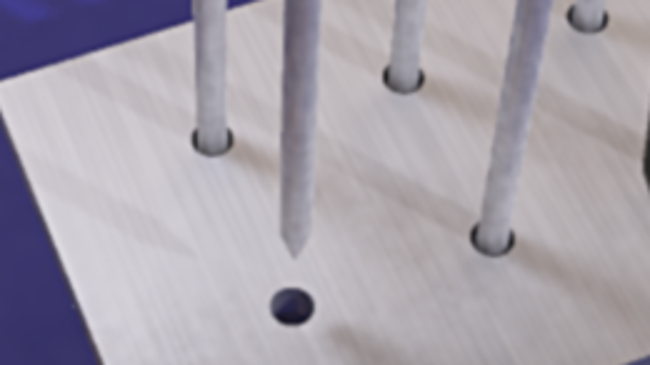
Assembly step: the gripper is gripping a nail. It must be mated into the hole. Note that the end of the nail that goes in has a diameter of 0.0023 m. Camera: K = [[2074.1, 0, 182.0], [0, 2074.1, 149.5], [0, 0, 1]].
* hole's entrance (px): [292, 306]
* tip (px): [294, 257]
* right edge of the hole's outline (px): [315, 307]
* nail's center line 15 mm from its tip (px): [298, 129]
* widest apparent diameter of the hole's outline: 46 px
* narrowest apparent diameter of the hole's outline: 39 px
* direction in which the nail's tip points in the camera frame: [0.03, 0.58, 0.82]
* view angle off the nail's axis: 32°
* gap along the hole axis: 6.9 mm
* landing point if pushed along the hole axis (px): [292, 308]
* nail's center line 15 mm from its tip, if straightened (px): [299, 130]
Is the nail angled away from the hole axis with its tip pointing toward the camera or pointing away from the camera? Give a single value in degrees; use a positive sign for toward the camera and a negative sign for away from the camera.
0
